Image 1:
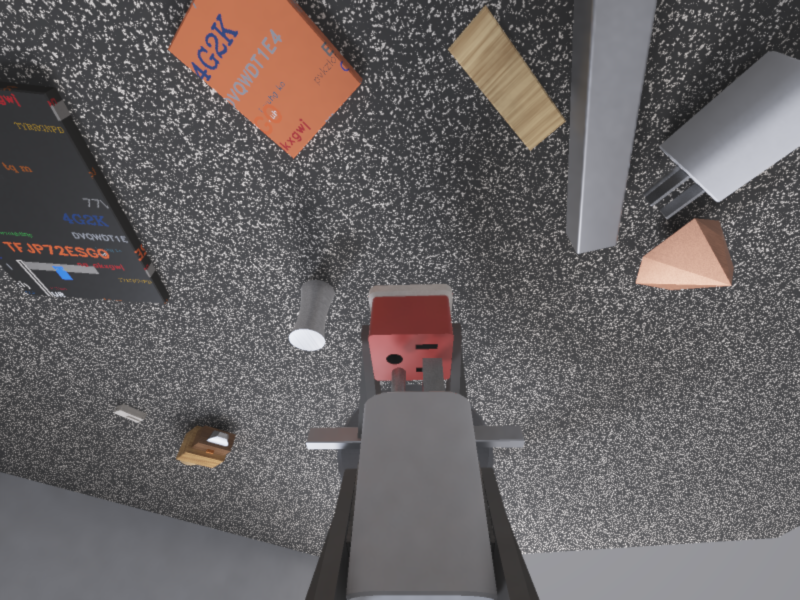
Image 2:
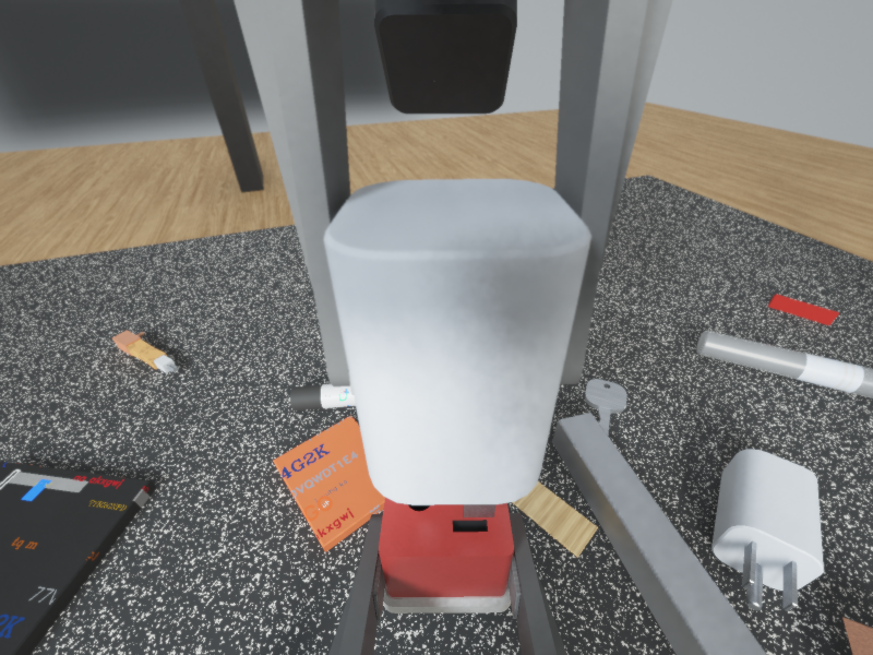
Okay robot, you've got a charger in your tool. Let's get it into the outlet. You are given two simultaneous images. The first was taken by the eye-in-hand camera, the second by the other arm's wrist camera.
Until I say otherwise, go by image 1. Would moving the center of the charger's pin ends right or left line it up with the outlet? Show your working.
Tip at (416, 370), outlet at (411, 358)
Gap along the axis ≈ 4.7 mm
Pushed straight in, it lands at (416, 359)
Its miss has a component of 4.6 px right
Scale that way ≈ 2.9 px/mm
Offset = 4.6 / 2.9 = 1.6 mm
Answer: left
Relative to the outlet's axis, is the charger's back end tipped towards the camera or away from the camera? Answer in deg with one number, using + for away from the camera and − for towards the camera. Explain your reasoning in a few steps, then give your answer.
If it were straight, the charger would be seen about 54° from end-on
It's seen about 54° from end-on
Its back end leans 54 - 54 = 0°
Answer: 0
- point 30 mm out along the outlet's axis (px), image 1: (412, 443)
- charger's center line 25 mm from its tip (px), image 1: (417, 442)
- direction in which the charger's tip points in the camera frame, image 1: [0.01, -0.69, 0.72]
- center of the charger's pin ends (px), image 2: (452, 487)
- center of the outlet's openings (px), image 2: (445, 498)
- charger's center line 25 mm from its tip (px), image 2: (453, 406)
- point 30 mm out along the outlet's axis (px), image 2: (444, 403)
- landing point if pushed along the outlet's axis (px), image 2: (452, 500)
